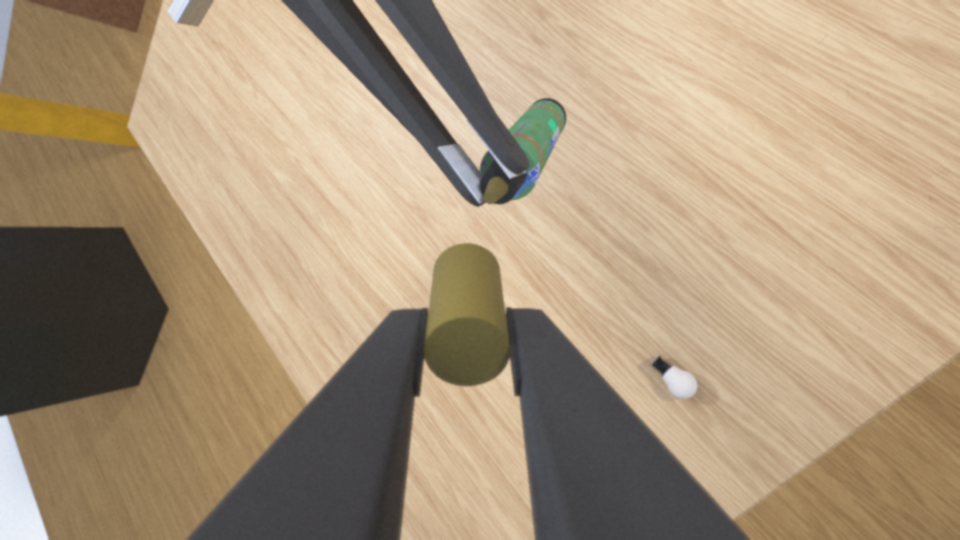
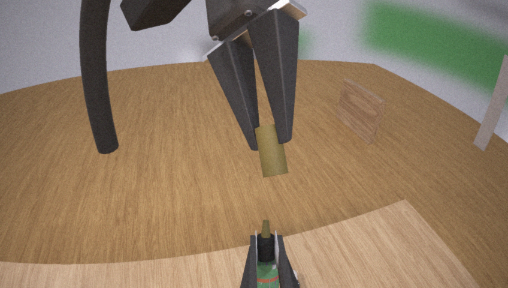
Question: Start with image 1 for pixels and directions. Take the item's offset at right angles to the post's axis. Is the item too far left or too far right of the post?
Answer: right

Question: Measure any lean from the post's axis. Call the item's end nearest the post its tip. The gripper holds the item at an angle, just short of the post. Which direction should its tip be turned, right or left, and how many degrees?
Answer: Right, 15 degrees

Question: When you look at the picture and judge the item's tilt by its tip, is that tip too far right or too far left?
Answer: The tip is too far left.

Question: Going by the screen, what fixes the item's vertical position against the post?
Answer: Bring it higher

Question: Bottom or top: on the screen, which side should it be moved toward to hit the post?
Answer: top

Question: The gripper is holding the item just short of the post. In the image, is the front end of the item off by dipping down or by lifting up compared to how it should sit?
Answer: up
